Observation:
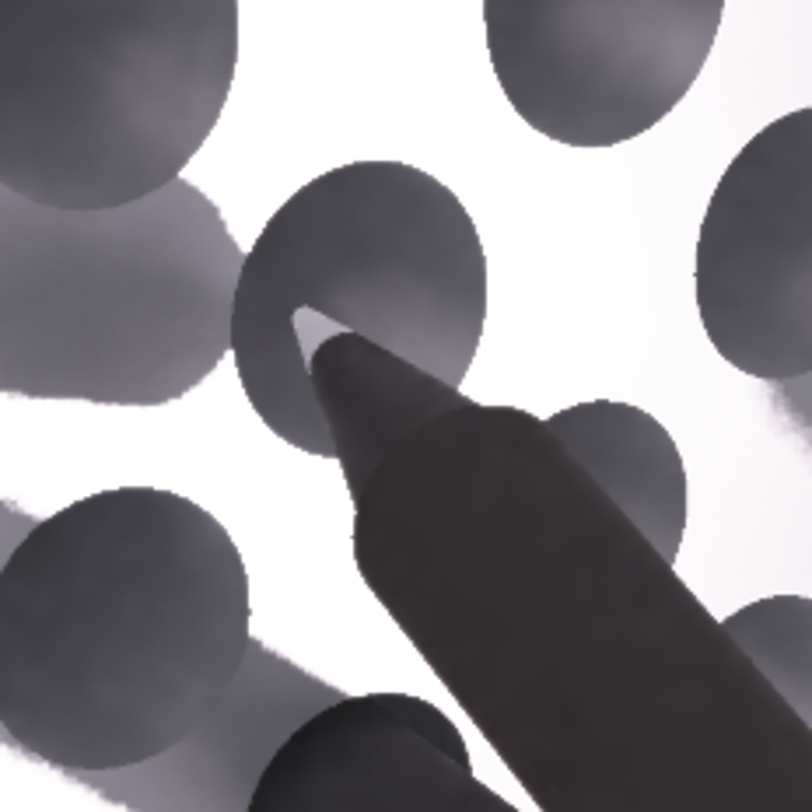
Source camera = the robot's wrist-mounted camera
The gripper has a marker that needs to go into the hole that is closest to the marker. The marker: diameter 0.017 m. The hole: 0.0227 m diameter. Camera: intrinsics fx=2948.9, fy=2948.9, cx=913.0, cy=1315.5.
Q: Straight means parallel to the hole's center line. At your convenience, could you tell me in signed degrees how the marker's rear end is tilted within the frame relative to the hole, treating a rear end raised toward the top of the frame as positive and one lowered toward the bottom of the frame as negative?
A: -13°
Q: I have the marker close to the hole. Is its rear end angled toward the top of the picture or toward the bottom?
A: Bottom
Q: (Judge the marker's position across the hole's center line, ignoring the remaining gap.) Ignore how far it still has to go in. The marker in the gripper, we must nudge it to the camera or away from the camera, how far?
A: Away from the camera, 6 mm.
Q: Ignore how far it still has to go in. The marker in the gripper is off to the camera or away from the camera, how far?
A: To the camera, 6 mm.
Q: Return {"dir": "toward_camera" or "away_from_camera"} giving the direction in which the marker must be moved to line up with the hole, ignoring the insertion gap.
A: {"dir": "away_from_camera"}
